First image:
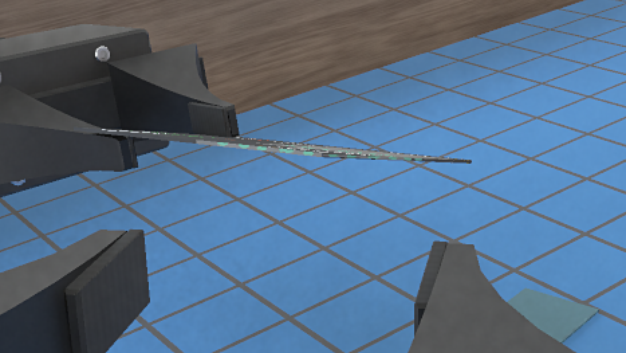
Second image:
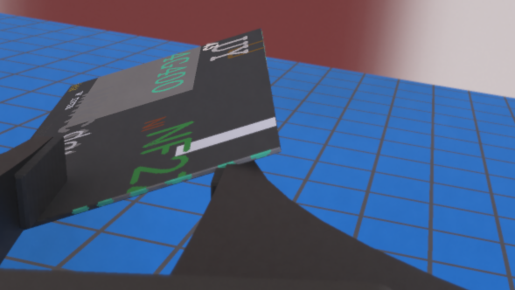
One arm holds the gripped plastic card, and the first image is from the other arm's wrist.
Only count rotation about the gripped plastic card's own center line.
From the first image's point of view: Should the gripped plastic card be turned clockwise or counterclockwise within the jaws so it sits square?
counterclockwise
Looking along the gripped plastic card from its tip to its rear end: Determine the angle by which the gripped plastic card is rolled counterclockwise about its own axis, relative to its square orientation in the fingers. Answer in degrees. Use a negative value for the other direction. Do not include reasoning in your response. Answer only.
-18
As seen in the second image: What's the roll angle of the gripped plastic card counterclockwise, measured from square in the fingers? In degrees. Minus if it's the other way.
+18
